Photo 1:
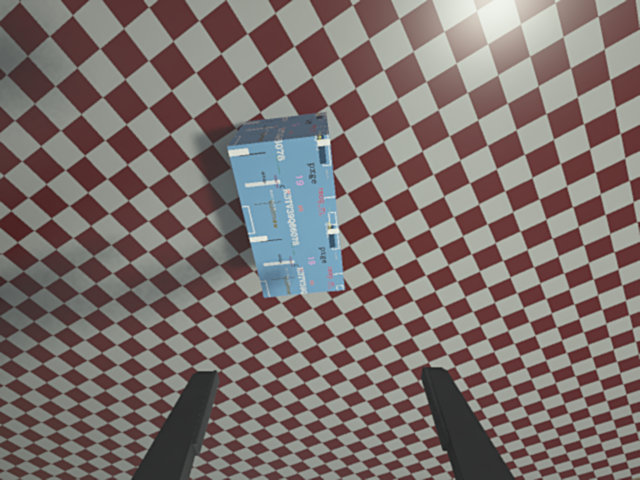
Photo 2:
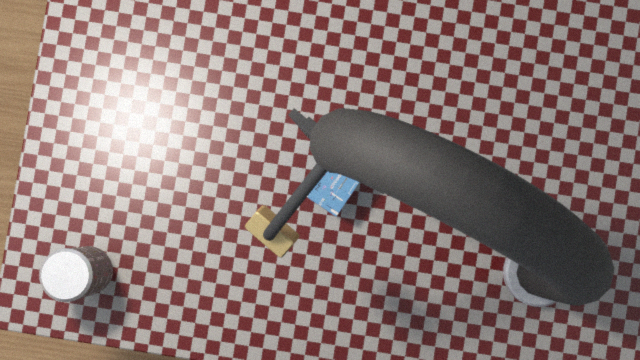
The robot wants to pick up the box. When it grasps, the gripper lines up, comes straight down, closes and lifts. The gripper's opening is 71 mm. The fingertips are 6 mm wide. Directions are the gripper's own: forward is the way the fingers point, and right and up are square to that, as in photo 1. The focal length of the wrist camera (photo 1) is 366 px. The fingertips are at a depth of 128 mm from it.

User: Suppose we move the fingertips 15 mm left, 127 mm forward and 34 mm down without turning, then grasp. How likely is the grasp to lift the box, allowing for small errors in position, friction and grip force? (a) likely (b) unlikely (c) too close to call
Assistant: a
